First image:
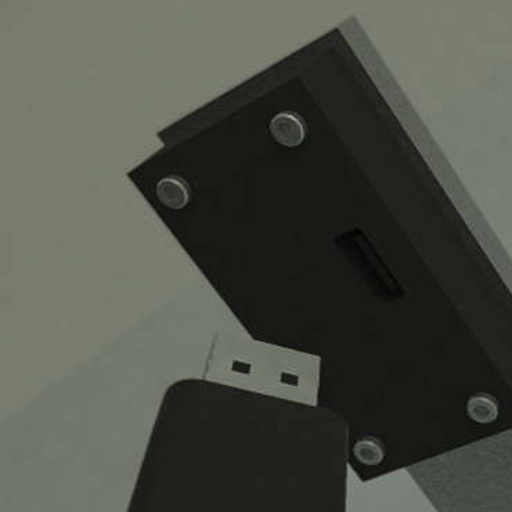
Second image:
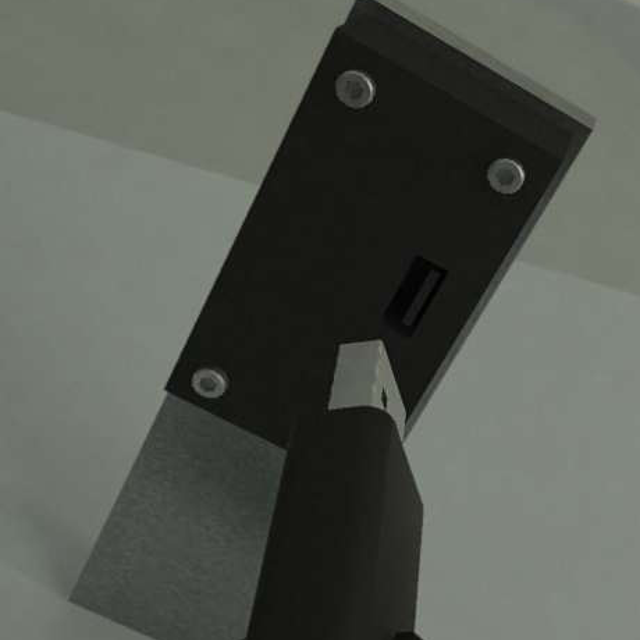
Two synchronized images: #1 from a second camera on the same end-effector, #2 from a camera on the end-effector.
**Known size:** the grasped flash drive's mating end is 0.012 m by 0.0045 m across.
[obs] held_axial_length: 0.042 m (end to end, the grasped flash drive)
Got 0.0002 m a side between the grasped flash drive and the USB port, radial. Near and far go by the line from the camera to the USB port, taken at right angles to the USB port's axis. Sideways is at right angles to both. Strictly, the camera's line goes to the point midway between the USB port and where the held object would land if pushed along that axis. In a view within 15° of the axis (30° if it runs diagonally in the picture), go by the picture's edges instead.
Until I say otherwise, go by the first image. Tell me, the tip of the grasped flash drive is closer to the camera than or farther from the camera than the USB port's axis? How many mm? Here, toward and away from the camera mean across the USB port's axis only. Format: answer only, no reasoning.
Closer, 3.1 mm
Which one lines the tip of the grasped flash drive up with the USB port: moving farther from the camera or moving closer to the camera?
Farther
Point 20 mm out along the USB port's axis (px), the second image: x=371, y=367
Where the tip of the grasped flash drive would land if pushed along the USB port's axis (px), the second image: x=436, y=272
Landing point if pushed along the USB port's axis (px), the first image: x=354, y=235
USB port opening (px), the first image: x=369, y=267
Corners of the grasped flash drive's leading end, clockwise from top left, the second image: x=339, y=343, x=382, y=338, x=406, y=412, x=366, y=417
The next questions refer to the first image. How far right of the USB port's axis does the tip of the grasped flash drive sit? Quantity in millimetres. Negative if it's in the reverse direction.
-4.3
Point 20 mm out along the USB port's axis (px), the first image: x=315, y=347
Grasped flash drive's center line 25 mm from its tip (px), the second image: x=345, y=581
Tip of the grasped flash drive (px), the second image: x=374, y=379
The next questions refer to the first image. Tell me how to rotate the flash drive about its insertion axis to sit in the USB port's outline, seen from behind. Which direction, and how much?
Clockwise, 35.4 degrees
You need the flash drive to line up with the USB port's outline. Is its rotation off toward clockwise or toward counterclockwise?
It's off toward counterclockwise.
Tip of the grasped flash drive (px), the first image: x=264, y=358
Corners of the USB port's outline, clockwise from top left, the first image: x=331, y=239, x=358, y=226, x=406, y=295, x=379, y=307
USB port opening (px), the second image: x=413, y=297
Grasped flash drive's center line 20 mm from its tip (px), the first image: x=243, y=482
